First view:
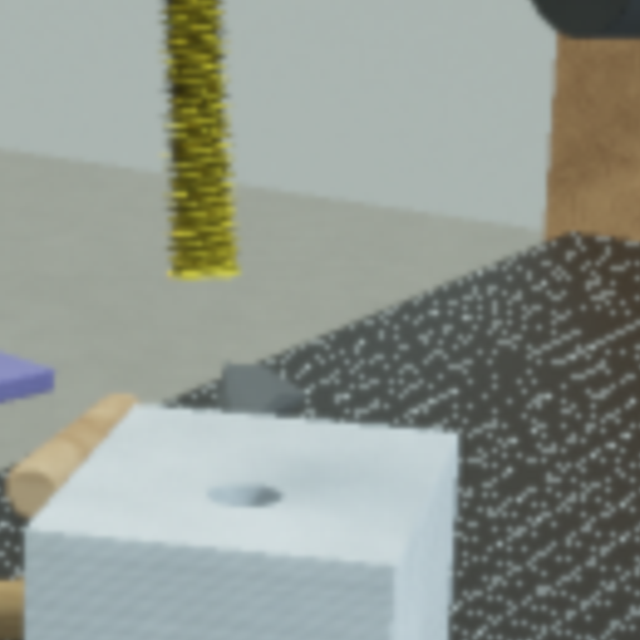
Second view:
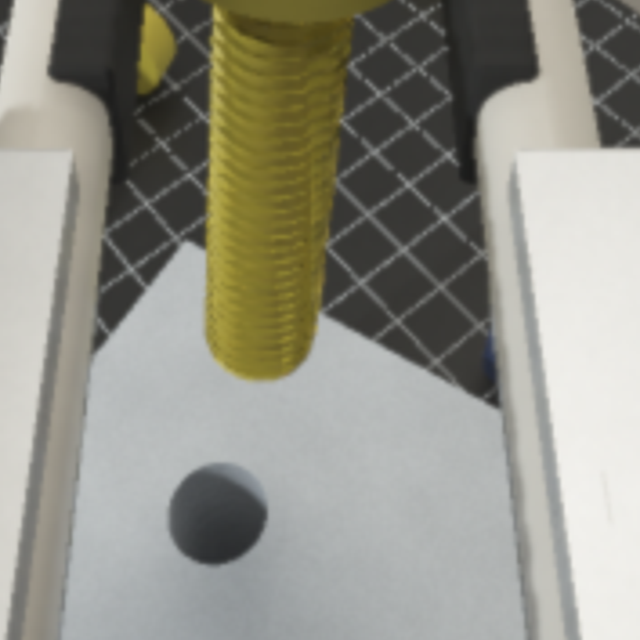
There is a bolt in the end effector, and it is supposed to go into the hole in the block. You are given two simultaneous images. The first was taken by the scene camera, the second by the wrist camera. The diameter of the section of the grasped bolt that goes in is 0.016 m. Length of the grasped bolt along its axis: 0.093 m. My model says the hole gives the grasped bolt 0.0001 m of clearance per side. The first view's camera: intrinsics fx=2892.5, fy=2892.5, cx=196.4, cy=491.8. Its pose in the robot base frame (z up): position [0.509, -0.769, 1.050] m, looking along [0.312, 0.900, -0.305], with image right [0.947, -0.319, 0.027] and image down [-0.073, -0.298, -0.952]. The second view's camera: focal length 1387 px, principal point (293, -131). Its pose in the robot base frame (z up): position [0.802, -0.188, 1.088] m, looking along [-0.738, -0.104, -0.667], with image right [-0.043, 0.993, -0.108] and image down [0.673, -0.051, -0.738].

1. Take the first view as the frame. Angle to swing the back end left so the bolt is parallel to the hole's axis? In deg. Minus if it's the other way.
-4
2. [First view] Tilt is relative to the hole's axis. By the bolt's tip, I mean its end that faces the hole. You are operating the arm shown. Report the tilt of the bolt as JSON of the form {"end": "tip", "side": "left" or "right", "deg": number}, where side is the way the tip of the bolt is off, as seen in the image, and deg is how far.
{"end": "tip", "side": "right", "deg": 4}
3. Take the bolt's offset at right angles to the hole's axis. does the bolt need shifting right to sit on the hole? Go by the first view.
yes
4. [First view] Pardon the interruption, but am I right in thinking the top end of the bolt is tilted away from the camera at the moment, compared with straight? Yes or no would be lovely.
Yes
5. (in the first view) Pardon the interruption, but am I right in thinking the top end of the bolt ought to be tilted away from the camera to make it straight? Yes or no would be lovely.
No
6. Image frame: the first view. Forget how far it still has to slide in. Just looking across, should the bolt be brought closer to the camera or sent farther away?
closer
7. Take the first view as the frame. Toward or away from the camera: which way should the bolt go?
Toward the camera
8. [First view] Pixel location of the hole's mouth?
(244, 495)
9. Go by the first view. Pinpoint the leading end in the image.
(204, 276)
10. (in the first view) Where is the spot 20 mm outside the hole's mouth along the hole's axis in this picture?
(247, 403)
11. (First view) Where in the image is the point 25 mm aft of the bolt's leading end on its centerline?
(198, 155)
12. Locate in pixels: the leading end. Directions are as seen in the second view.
(260, 333)
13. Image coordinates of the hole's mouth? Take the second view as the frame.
(217, 512)
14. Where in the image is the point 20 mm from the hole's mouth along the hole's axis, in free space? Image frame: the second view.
(198, 455)
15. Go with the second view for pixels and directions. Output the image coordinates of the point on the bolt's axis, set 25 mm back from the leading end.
(267, 230)
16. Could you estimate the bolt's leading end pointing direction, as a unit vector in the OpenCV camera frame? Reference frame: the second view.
[-0.06, 0.75, 0.66]
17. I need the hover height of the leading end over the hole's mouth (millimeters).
44.6 mm
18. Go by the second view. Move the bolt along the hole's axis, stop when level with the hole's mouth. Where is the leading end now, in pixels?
(293, 474)
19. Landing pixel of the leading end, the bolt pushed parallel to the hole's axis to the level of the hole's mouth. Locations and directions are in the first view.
(198, 480)
